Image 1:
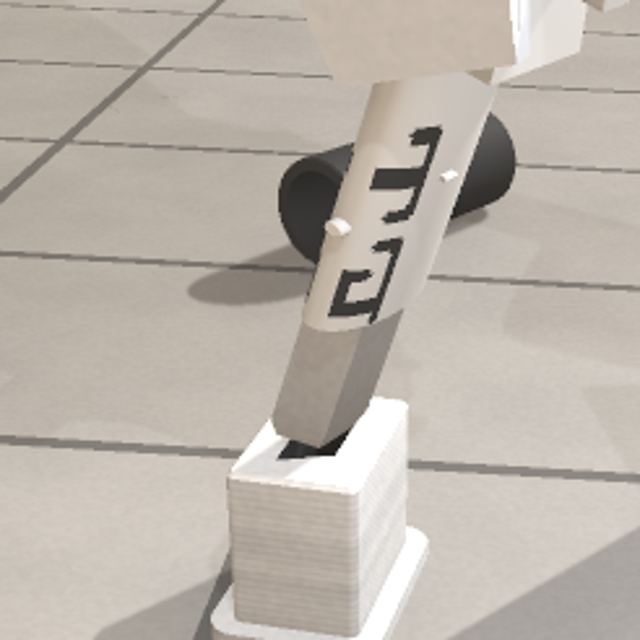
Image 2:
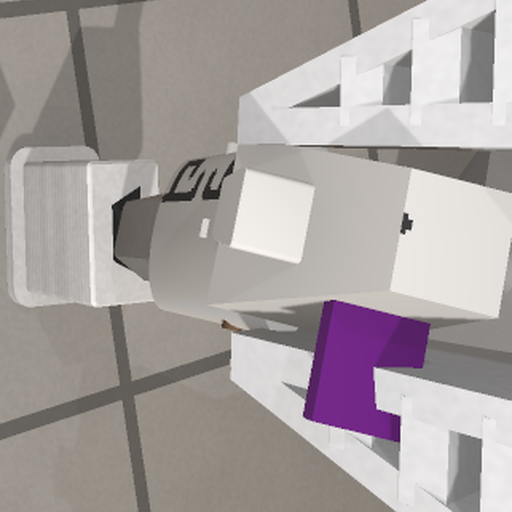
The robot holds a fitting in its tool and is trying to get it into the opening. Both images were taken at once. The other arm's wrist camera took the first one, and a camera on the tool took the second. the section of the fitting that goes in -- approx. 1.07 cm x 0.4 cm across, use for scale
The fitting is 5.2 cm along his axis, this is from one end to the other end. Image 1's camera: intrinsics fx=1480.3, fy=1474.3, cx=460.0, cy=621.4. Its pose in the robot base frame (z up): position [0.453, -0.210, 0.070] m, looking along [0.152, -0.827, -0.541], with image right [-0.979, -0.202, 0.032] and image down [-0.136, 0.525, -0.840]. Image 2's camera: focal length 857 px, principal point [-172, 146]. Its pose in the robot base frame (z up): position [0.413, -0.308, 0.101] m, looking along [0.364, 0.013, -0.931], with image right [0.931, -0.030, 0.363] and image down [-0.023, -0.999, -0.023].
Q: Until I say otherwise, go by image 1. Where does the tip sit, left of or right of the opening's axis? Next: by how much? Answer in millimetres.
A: 0.0 mm

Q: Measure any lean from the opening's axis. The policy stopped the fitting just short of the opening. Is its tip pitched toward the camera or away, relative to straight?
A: Its tip is pitched away from the camera.

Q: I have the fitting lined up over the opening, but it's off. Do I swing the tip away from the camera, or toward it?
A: Toward the camera.

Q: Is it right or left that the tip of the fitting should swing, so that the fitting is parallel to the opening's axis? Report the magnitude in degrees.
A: 16.6 degrees right

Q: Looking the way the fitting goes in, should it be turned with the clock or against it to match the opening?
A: Against it

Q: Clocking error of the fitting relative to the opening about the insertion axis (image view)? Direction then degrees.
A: CW 16.2 deg
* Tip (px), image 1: [321, 426]
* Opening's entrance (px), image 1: [321, 434]
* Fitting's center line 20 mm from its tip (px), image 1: [394, 214]
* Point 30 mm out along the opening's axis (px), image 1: [313, 59]
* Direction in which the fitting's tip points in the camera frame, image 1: [-0.33, 0.71, 0.62]
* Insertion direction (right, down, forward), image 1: [-0.03, 0.84, 0.54]
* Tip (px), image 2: [131, 232]
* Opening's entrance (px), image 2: [127, 232]
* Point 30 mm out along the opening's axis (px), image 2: [354, 255]
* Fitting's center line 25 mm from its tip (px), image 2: [236, 235]
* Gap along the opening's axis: 0.7 mm
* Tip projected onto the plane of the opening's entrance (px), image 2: [127, 232]
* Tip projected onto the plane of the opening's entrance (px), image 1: [321, 434]

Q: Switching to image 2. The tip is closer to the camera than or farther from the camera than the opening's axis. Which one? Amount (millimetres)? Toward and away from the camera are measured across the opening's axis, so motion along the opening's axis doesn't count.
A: 0.0 mm
